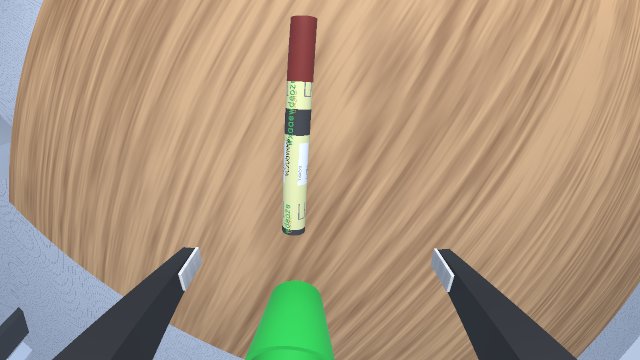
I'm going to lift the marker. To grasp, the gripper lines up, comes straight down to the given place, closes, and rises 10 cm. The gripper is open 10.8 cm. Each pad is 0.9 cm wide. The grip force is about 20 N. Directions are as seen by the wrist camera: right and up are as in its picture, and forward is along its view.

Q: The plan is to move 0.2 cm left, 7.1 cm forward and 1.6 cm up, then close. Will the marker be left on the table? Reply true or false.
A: false
